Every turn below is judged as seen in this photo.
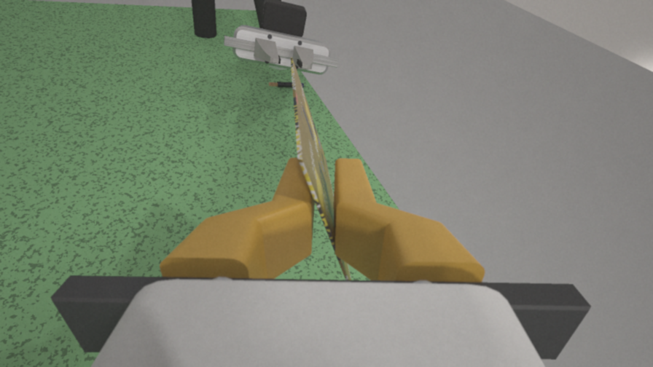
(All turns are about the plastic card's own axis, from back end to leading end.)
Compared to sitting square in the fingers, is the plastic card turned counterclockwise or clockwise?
Counterclockwise
